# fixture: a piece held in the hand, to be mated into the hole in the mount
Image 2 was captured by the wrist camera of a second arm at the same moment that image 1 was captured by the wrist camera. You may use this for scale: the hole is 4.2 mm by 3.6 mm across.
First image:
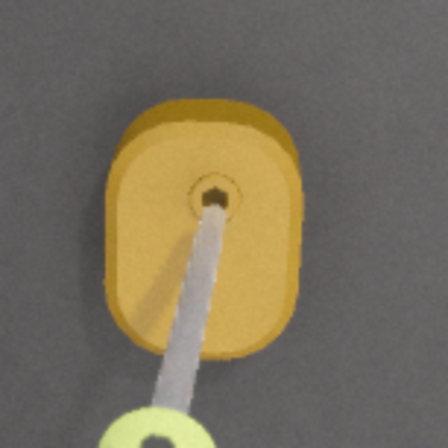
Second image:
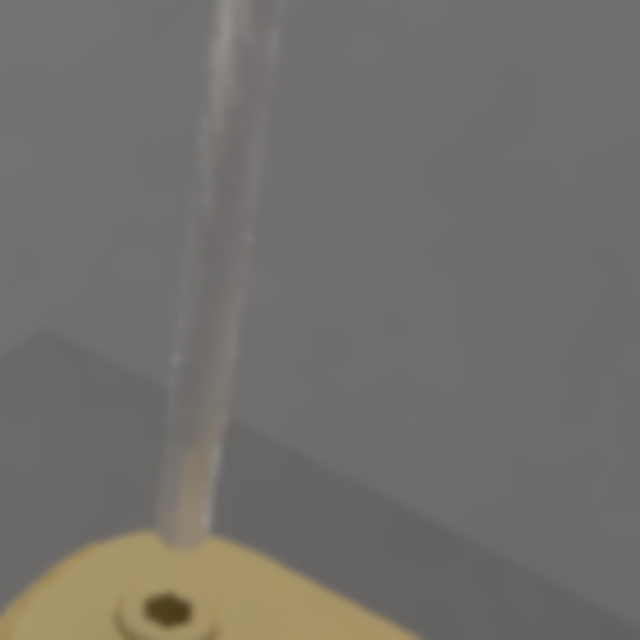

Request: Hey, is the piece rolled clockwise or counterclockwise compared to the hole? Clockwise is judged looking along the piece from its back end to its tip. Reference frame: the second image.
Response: clockwise

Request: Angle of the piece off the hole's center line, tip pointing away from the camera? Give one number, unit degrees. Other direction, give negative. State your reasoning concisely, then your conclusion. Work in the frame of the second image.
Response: If it were straight, the piece would be seen about 50° from end-on
It's seen about 47° from end-on
Its back end leans 50 - 47 = 3° toward the camera, so its tip points away from the camera
Answer: +3

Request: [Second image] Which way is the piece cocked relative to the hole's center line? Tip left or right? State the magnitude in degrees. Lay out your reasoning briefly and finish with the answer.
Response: Tip at [181, 536]
30 mm back along its center line: [225, 189]
If it were straight, that would be at [238, 180]
The difference has a component of 11.4 px left
At about 15.9 px/mm, that's 11.4 / 15.9 = 0.7 mm
Its back end leans asin(0.7 / 30) = 1° that way, so its tip points right
Answer: right, 1°
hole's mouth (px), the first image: [214, 200]
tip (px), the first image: [213, 216]
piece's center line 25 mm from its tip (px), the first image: [200, 275]
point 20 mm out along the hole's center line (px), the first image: [212, 245]
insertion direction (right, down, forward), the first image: [0.05, -0.41, 0.91]
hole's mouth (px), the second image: [168, 609]
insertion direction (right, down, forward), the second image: [-0.08, 0.69, 0.72]
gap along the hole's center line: 7.2 mm
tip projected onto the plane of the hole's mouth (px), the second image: [169, 610]
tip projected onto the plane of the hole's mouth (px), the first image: [214, 201]
